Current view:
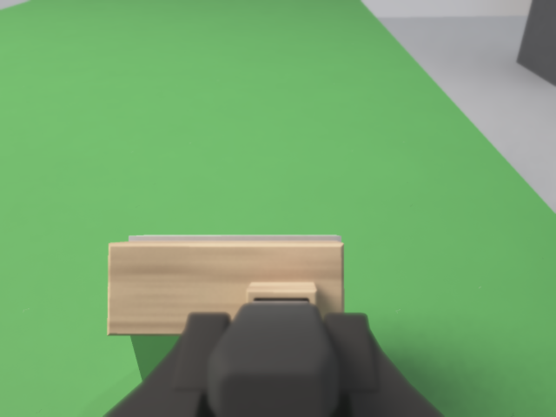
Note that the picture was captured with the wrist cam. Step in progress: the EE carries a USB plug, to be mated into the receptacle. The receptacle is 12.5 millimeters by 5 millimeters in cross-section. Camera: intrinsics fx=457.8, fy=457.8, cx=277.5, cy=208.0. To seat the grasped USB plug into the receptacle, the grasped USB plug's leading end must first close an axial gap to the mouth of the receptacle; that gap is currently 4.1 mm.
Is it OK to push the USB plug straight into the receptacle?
Yes. It's lined up and straight, so push it straight in.
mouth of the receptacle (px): (281, 308)
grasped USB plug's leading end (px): (280, 312)
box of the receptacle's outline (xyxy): [253, 297, 309, 320]
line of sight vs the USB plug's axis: 10.3°
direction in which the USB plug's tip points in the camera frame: [0.02, 0.04, 1.00]
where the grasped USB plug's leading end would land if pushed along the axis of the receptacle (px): (280, 308)
